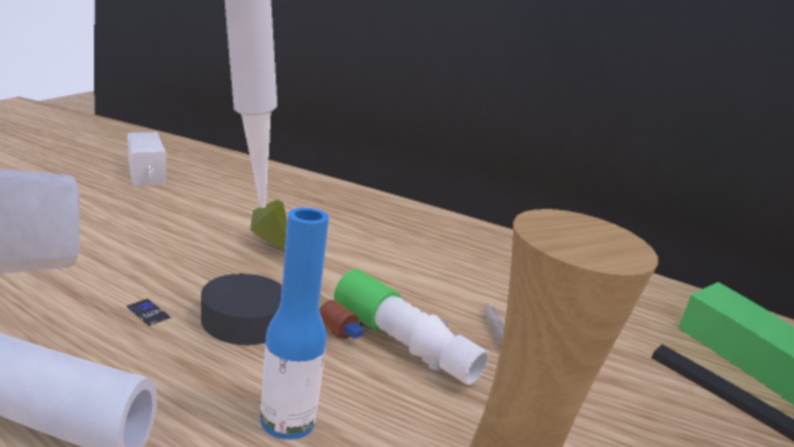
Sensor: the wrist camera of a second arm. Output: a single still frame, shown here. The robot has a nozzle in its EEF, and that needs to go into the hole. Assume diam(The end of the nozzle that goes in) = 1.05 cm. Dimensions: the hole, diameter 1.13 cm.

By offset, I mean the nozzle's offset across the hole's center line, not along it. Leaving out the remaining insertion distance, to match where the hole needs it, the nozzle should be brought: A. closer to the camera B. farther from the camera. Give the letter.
B
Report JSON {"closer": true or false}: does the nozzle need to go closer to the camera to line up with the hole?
{"closer": false}
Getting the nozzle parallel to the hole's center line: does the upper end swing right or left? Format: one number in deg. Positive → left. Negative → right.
-7
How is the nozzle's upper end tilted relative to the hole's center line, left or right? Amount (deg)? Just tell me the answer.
left, 7°
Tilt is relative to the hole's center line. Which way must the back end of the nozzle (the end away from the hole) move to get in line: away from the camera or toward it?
Away from the camera
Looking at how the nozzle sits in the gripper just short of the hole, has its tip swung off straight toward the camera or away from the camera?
Its tip has swung 8° away from the camera.
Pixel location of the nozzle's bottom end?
(263, 206)
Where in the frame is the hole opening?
(308, 215)
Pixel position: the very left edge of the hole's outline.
(294, 213)
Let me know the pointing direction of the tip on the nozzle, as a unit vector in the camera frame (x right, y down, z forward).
[0.06, 0.86, 0.50]
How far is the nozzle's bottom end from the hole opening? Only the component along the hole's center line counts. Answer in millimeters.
5 mm
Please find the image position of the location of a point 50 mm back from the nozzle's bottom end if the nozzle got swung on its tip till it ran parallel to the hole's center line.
(271, 75)
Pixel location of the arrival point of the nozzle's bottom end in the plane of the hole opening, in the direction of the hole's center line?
(262, 218)
